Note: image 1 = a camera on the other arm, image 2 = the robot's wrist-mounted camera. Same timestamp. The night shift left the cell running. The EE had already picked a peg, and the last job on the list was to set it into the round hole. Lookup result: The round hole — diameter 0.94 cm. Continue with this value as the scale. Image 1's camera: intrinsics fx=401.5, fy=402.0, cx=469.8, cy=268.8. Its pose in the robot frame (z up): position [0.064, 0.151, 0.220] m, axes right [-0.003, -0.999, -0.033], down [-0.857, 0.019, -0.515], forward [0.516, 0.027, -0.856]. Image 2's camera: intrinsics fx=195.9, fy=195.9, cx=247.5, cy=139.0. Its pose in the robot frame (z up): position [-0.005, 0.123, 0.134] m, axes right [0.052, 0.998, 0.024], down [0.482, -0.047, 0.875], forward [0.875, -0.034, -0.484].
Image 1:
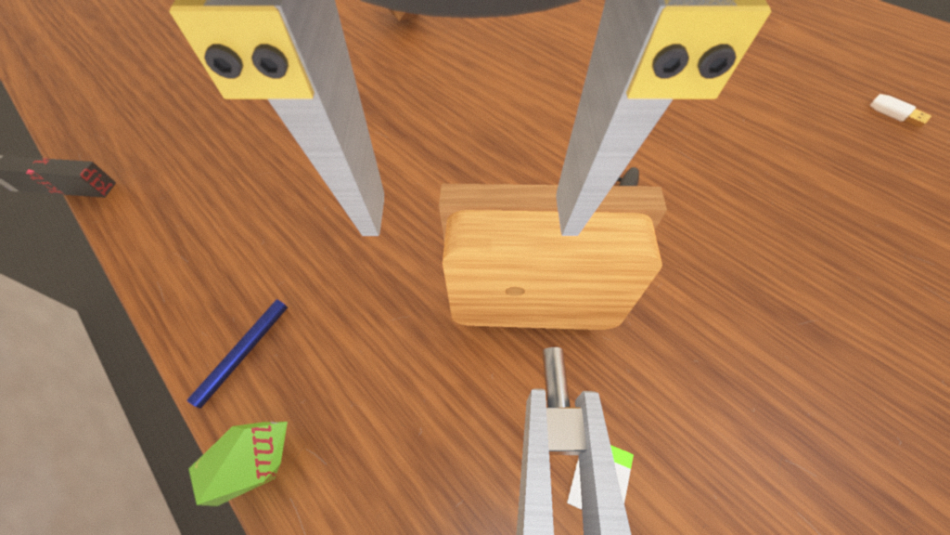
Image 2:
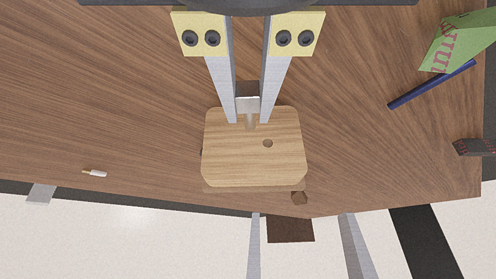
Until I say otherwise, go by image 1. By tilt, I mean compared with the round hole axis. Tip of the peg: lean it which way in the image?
Right
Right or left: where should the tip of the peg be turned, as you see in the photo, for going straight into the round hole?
right
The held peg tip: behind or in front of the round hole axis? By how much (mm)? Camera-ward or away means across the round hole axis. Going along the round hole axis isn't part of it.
Behind, 2.4 mm
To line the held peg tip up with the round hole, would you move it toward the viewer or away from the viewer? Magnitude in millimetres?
Toward, 2.4 mm
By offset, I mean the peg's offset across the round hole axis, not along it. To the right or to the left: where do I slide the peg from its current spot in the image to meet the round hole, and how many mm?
To the left, 15.9 mm
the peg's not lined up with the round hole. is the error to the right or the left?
to the right
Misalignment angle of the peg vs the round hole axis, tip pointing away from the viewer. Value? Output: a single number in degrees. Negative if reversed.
-1
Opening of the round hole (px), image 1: [514, 291]
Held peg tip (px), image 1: [552, 350]
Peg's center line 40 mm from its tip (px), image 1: [563, 452]
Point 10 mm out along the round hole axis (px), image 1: [515, 310]
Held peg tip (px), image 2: [250, 125]
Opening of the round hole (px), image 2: [267, 143]
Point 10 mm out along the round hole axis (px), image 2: [268, 137]
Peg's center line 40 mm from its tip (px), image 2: [247, 88]
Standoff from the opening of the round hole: 28.2 mm
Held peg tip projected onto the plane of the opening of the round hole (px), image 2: [250, 142]
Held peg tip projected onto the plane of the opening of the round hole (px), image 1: [549, 293]
